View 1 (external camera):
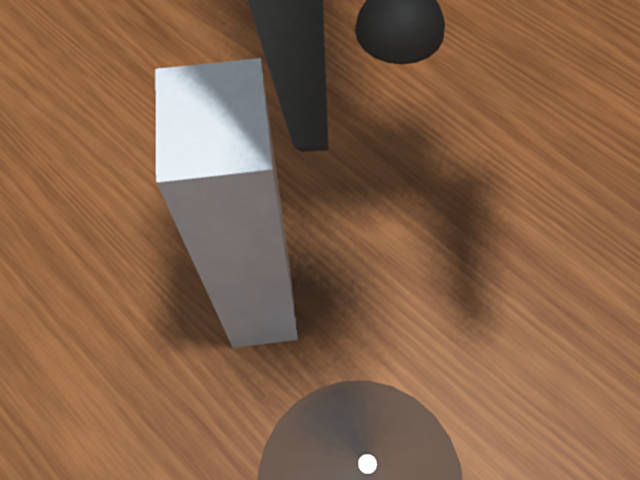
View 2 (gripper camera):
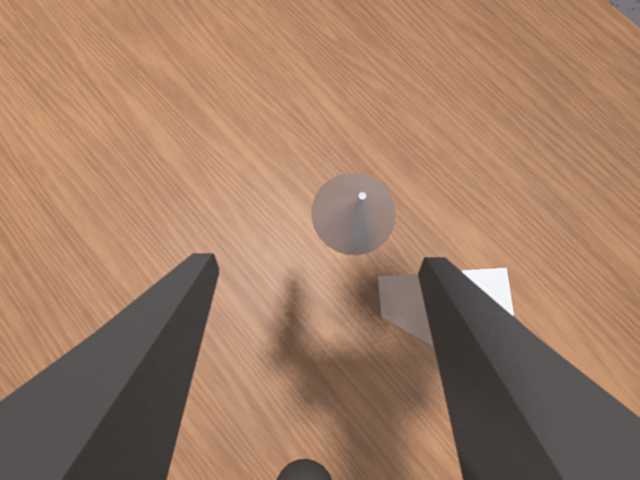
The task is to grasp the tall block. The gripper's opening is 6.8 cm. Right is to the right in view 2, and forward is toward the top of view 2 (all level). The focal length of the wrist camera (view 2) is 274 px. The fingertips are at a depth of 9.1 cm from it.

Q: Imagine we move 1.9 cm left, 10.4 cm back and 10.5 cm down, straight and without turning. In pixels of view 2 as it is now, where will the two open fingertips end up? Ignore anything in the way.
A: (237, 431) and (341, 432)

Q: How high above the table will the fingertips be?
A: 1.4 cm

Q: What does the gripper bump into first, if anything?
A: Nothing

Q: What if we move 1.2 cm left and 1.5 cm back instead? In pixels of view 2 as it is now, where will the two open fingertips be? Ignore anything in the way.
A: (177, 308) and (386, 311)

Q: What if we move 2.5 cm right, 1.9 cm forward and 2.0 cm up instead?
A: (286, 184) and (537, 189)

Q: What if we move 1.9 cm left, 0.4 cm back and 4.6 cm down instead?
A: (212, 275) and (349, 277)

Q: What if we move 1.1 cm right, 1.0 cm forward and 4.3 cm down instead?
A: (273, 246) and (410, 249)

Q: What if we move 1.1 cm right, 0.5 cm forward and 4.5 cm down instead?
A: (273, 256) and (410, 259)

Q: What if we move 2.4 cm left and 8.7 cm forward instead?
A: (165, 32) and (344, 36)

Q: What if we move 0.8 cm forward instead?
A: (218, 238) and (419, 241)

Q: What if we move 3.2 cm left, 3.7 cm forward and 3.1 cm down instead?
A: (177, 185) and (323, 188)
